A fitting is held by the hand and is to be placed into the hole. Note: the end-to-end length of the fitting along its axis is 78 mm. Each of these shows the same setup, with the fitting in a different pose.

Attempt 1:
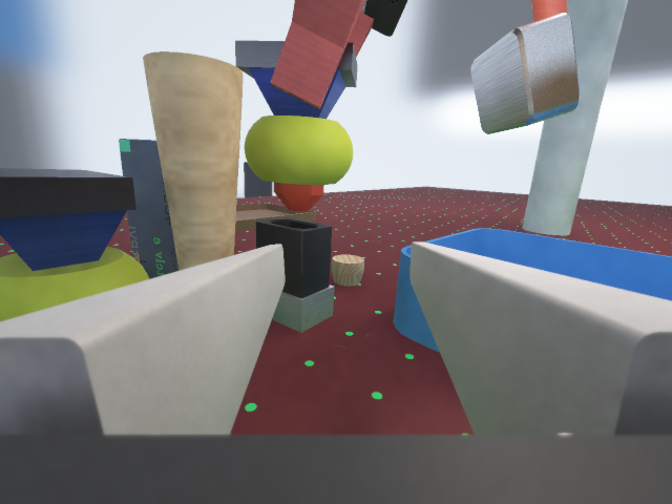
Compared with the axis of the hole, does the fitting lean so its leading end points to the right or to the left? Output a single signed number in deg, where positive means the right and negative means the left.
0

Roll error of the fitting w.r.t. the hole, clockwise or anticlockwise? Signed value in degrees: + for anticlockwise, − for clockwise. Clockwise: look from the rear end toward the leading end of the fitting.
30

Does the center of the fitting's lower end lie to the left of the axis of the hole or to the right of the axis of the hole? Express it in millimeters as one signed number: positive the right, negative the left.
2.4
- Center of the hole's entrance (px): (293, 223)
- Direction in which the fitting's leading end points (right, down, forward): [-0.05, 0.96, 0.28]

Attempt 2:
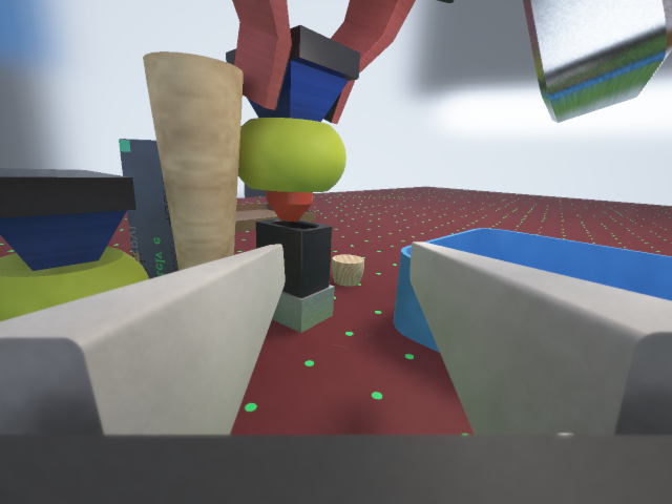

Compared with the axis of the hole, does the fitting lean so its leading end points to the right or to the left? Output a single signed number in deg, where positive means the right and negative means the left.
0

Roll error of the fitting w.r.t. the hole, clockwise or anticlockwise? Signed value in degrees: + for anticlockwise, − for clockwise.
-6

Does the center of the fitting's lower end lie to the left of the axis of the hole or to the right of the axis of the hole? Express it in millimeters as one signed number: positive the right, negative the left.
-2.7
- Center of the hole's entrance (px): (293, 223)
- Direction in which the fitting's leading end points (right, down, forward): [-0.05, 0.96, 0.26]

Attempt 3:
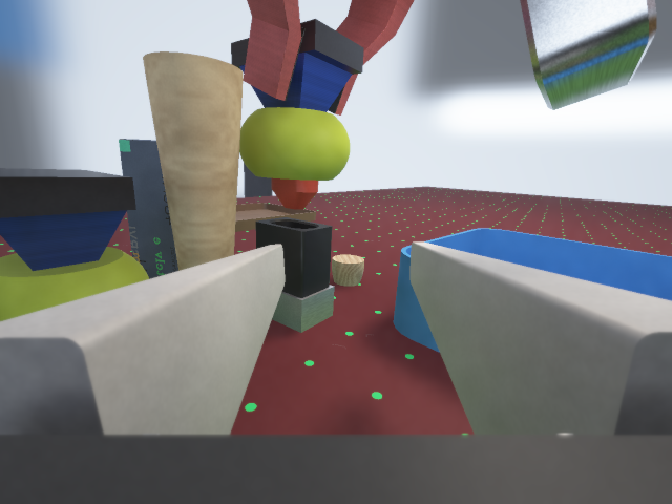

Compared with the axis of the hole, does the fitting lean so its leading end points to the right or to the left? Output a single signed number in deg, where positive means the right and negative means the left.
0

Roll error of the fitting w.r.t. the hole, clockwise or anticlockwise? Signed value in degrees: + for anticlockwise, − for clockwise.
0

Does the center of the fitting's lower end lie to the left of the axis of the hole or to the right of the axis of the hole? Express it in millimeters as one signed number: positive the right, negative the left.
0.0
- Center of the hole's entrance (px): (293, 223)
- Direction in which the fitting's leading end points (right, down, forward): [-0.05, 0.96, 0.26]

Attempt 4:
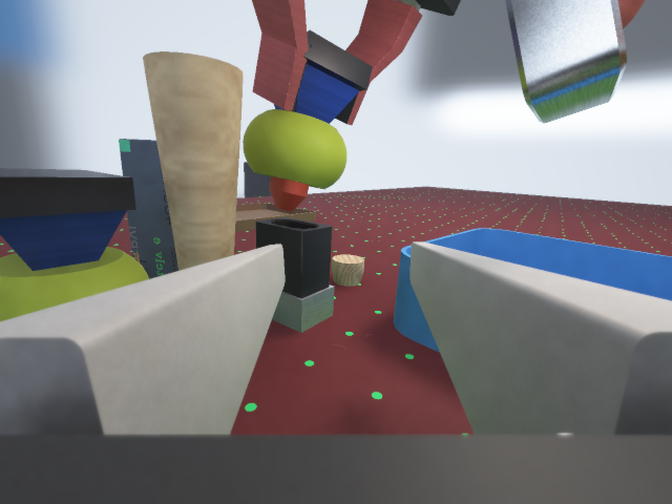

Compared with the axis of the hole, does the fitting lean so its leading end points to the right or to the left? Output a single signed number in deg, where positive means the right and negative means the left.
-11

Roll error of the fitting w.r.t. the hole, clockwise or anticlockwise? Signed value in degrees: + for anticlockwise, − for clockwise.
-20

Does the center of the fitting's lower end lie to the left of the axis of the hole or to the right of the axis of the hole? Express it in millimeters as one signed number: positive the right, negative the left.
-5.5
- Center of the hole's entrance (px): (293, 223)
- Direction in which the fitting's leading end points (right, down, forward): [-0.23, 0.96, 0.15]

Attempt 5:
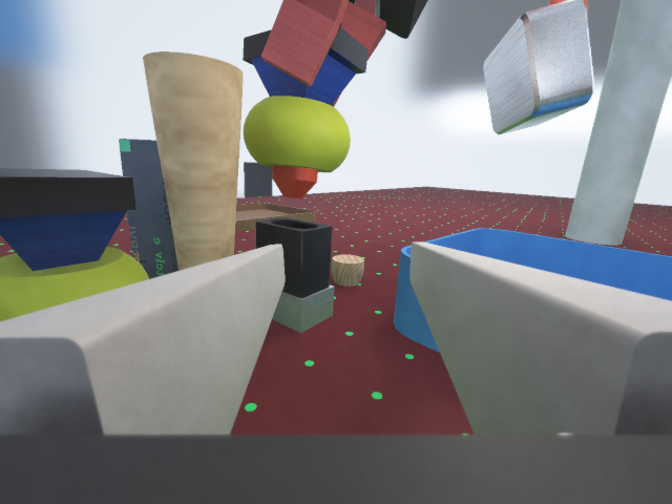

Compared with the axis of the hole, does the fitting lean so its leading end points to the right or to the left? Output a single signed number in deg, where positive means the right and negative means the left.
-4

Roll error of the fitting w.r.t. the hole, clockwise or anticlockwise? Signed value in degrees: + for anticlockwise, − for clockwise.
0

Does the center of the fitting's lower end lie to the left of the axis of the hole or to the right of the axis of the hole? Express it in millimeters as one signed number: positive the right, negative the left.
-0.9
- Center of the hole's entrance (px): (293, 223)
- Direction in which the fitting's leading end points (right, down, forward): [-0.11, 0.98, 0.18]

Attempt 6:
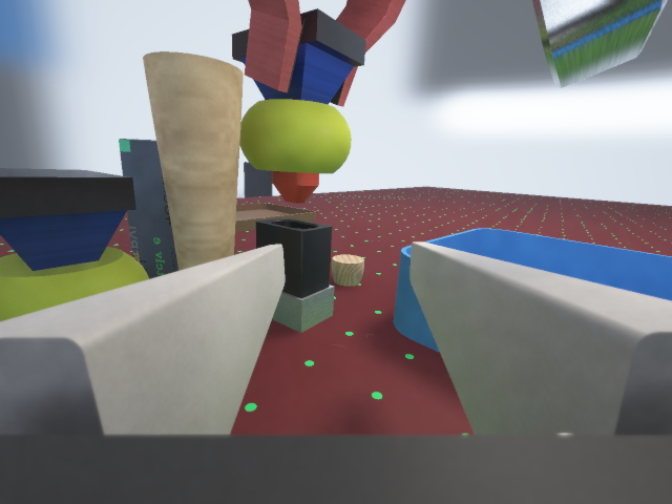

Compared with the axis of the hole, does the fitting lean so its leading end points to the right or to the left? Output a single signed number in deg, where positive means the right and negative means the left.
0

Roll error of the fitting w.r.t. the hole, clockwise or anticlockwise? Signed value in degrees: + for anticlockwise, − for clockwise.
0

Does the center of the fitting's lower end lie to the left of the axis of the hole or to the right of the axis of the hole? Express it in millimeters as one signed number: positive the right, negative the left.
0.2
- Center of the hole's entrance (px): (293, 223)
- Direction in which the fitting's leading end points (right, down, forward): [-0.06, 0.96, 0.26]
